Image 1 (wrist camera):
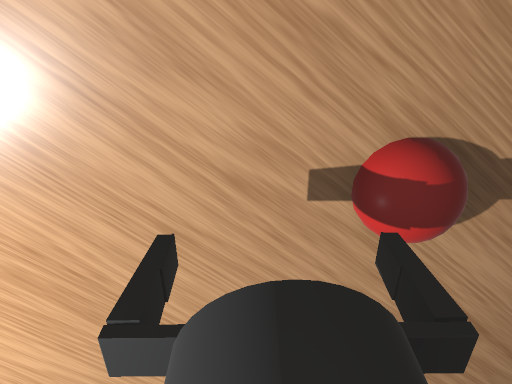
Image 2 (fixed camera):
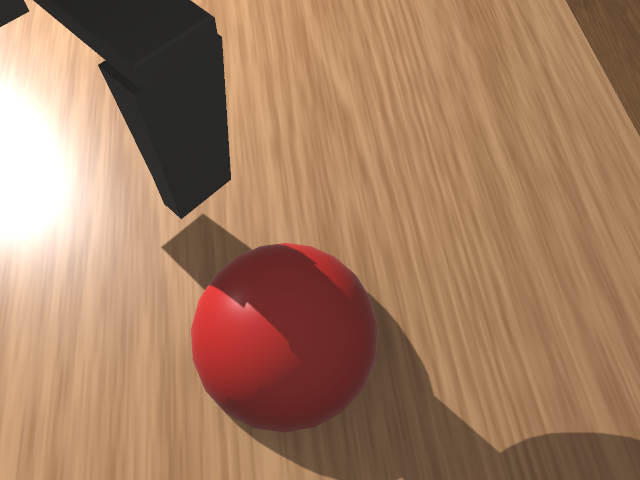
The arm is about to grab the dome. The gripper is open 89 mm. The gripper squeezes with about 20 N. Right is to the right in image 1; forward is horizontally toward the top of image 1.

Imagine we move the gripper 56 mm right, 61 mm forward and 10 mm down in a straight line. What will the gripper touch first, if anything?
Nothing
